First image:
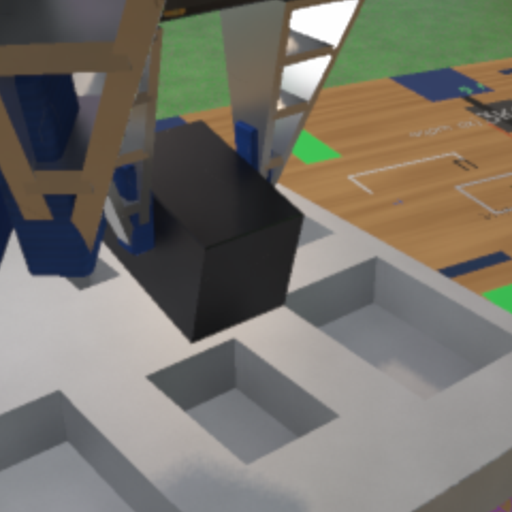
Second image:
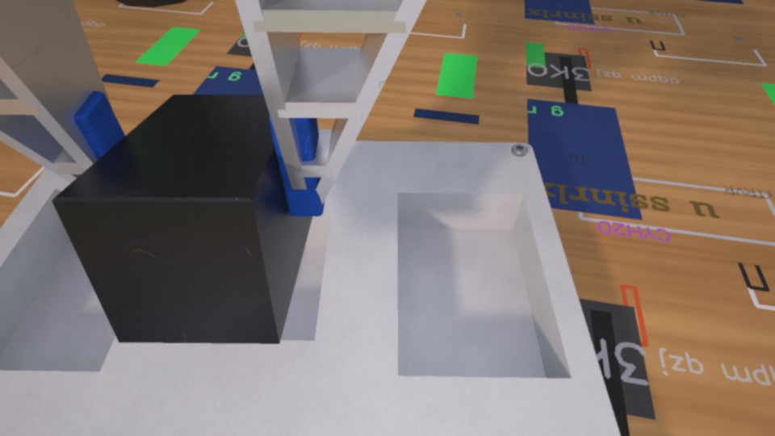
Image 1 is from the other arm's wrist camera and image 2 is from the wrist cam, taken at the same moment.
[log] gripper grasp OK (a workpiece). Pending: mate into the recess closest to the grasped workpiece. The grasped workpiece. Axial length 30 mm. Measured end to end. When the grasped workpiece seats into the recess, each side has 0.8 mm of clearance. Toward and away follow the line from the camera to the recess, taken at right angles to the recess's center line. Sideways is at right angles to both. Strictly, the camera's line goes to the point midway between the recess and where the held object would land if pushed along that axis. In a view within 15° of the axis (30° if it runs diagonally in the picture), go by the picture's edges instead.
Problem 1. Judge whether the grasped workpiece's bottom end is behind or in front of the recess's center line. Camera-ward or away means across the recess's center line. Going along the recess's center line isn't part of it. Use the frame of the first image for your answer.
Behind
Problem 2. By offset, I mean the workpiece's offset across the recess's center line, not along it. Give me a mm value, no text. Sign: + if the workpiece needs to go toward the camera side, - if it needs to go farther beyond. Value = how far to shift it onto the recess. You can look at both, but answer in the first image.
16.0
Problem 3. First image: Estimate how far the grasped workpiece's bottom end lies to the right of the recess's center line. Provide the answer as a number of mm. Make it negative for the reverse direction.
-11.5
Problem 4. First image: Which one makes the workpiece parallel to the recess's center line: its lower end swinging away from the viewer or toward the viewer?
Toward
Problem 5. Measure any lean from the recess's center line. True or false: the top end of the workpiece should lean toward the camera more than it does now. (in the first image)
False
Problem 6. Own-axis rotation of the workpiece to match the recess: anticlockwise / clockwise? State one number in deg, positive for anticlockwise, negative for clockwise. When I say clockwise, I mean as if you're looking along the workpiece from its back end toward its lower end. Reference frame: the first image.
0
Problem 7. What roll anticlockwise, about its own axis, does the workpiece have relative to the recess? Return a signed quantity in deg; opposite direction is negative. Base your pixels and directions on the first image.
0
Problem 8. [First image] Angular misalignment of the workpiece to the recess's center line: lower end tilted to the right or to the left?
Left
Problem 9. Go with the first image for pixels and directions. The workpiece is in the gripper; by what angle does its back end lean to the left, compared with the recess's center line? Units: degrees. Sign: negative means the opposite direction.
-8
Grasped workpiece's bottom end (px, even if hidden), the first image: (189, 272)
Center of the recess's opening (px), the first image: (239, 396)
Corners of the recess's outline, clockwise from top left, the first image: (144, 376), (234, 337), (340, 416), (246, 465)
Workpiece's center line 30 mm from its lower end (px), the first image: (203, 178)
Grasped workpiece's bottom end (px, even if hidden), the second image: (234, 265)
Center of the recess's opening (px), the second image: (271, 268)
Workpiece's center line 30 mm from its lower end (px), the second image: (203, 135)
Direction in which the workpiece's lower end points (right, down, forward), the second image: [0.00, 0.83, 0.56]
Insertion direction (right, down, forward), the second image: [0.00, 0.67, 0.74]
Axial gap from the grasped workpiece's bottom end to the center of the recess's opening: 27.9 mm
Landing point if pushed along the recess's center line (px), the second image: (260, 330)
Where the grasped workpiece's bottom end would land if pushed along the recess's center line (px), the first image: (194, 361)
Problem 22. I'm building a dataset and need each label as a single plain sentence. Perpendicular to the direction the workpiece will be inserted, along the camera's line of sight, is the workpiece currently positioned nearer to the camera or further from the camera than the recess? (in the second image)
It is positioned nearer to the camera.
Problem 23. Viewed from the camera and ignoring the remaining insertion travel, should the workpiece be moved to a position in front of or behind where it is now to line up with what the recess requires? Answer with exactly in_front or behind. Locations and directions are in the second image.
behind
